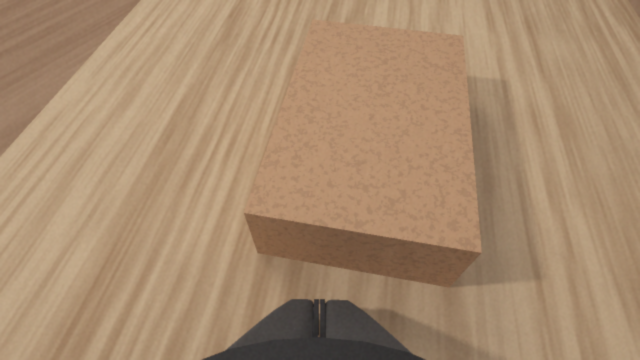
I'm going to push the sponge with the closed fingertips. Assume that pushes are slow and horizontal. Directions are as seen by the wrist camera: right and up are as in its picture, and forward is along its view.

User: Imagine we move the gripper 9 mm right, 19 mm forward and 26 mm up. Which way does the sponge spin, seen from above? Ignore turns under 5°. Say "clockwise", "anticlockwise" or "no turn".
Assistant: no turn
